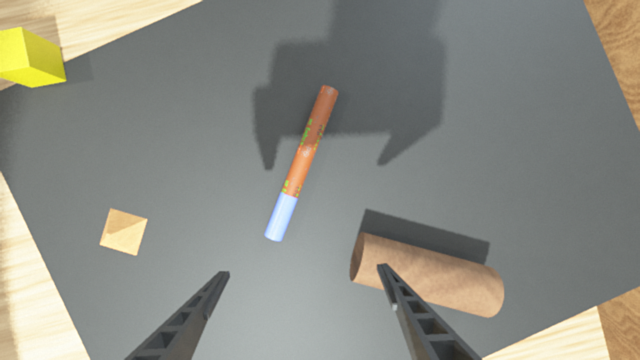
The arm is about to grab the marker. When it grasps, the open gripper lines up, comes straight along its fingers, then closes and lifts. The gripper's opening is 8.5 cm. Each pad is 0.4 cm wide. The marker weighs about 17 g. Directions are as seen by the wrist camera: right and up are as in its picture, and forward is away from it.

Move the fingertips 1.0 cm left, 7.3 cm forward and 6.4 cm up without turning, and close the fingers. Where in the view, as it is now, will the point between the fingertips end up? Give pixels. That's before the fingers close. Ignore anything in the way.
[297, 166]

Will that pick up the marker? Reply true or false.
false

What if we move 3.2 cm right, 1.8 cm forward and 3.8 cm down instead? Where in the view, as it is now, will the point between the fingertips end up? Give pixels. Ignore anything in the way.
[354, 318]

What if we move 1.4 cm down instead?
[303, 294]

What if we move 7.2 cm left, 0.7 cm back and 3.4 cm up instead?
[171, 212]

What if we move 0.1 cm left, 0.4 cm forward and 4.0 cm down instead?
[302, 334]

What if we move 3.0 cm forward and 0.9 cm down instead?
[306, 268]

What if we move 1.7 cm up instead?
[303, 241]
